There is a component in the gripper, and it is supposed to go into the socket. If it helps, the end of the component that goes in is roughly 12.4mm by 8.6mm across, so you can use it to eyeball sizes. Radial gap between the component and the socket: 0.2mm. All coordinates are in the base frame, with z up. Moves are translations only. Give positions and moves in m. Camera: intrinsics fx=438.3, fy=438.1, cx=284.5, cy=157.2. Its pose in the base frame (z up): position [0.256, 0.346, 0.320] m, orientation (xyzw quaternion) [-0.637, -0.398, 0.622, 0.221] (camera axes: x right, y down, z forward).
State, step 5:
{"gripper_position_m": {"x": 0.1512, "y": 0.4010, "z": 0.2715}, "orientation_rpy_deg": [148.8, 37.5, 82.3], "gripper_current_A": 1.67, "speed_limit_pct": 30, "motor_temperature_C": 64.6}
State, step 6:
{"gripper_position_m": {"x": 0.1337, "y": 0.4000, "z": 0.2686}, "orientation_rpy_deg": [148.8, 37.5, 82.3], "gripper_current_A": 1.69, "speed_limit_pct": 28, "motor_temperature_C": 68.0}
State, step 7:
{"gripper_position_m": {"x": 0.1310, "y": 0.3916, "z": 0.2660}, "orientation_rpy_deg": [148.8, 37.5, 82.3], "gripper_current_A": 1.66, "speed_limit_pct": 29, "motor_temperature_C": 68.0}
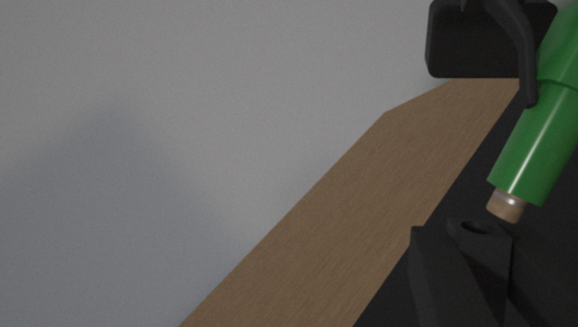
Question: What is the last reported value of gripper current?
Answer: 1.66 A
